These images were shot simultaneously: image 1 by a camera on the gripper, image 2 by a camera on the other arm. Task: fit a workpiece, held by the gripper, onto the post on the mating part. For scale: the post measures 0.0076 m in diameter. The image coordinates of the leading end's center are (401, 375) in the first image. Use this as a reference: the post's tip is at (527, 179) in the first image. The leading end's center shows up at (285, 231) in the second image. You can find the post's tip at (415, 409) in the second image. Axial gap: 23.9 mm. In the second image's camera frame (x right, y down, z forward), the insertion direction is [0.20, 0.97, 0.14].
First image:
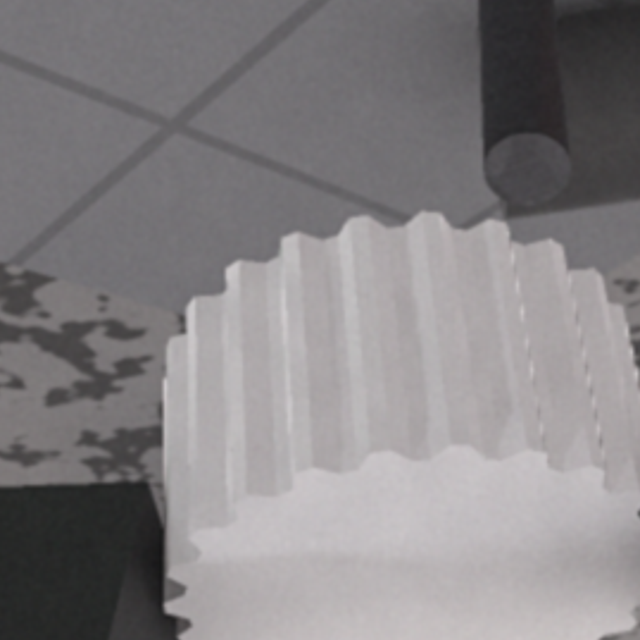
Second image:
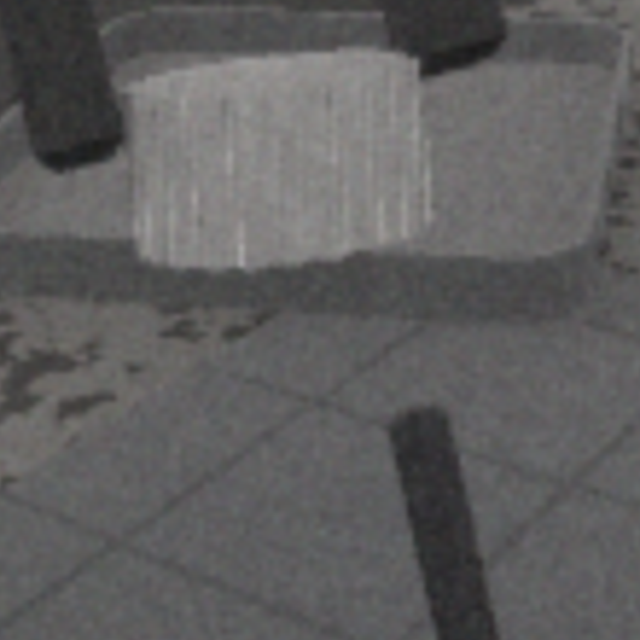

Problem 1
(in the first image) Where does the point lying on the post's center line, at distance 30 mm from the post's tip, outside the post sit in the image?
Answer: (544, 432)
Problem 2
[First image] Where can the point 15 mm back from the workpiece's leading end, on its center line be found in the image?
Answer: (419, 546)
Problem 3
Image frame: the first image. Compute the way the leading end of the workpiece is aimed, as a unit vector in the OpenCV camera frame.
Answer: [-0.13, -0.83, 0.54]
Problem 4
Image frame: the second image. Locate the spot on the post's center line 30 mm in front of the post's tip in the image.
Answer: (361, 160)
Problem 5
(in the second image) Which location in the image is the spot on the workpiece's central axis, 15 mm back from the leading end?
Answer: (270, 104)
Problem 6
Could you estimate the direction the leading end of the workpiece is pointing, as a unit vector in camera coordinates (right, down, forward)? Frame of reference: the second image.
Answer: [0.08, 0.96, 0.26]
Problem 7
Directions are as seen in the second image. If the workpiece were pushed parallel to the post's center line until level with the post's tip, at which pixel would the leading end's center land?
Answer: (330, 429)
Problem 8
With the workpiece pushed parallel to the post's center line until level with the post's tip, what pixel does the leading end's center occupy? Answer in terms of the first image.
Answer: (406, 180)
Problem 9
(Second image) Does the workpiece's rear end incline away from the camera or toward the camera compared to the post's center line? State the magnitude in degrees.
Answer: toward, 8°
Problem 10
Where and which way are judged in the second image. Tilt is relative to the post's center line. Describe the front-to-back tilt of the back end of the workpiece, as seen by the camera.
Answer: Leaning toward the camera
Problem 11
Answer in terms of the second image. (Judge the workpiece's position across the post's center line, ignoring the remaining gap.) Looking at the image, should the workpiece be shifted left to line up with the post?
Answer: No
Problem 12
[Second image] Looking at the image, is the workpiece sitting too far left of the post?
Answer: Yes
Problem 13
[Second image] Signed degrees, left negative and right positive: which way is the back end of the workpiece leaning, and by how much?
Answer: +6°
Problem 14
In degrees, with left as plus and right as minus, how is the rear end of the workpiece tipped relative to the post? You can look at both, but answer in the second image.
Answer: -6°
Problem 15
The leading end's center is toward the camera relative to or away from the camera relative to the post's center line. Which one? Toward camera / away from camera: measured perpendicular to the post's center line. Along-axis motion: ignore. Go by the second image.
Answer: toward
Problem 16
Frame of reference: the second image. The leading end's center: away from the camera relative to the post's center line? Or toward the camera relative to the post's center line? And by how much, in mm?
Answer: toward, 0.7 mm
